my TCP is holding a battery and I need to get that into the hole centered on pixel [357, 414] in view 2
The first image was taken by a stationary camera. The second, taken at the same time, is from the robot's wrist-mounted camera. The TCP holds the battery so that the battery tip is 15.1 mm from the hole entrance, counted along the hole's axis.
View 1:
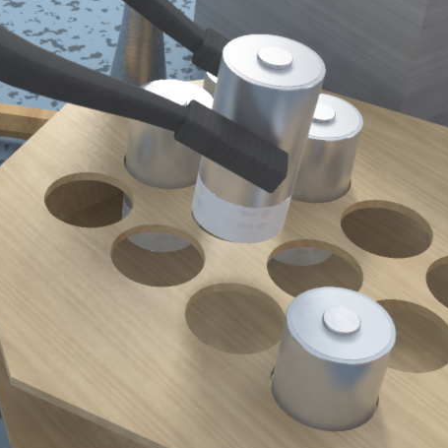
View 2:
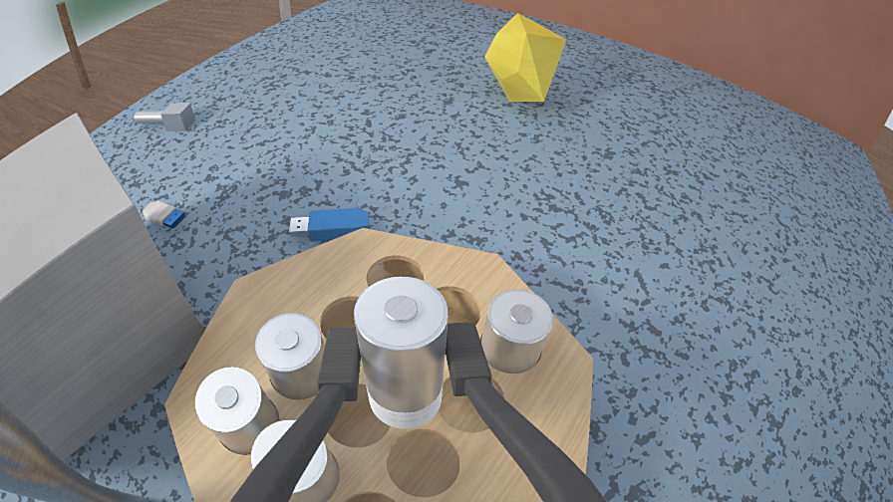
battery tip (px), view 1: [237, 213]
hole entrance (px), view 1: [236, 213]
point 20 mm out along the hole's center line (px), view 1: [244, 159]
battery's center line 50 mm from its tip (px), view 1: [274, 60]
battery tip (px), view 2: [405, 396]
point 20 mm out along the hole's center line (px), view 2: [351, 393]
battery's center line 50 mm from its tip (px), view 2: [401, 310]
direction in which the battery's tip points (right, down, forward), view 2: [-0.05, 0.72, 0.69]
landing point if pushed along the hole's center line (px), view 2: [406, 412]
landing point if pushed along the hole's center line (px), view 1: [231, 254]

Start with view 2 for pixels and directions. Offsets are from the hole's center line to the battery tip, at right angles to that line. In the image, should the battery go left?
Yes

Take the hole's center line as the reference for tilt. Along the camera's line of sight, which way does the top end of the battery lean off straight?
Away from the camera

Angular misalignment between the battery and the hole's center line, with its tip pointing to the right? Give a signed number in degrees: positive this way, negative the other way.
0

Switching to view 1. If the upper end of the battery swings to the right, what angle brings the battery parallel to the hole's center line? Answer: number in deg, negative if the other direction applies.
-3

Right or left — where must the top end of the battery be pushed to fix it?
It must be pushed to the left.
